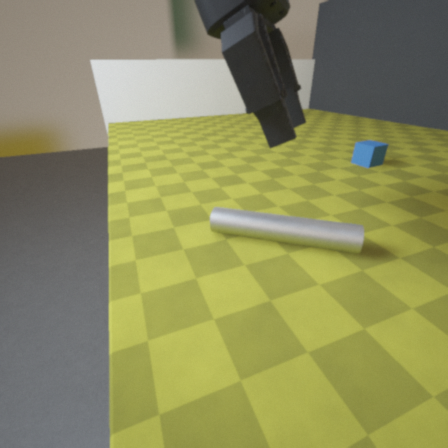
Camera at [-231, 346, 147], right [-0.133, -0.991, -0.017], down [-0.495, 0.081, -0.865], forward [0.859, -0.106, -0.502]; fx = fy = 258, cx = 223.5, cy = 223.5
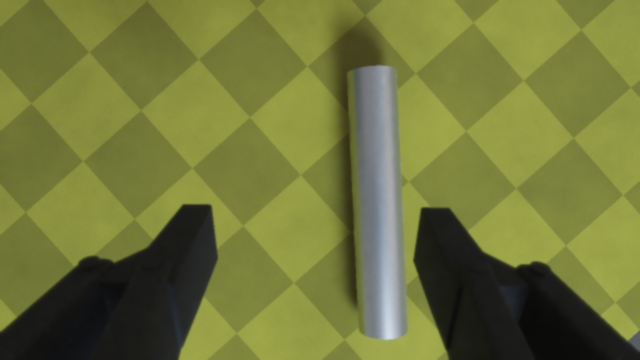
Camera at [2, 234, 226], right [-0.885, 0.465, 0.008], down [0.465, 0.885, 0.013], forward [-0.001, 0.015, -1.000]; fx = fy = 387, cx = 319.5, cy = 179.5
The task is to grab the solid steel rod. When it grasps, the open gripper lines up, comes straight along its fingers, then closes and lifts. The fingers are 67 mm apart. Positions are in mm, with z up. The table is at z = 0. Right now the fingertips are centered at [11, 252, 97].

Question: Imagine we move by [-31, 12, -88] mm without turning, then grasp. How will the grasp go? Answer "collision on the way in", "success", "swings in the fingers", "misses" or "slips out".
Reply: success
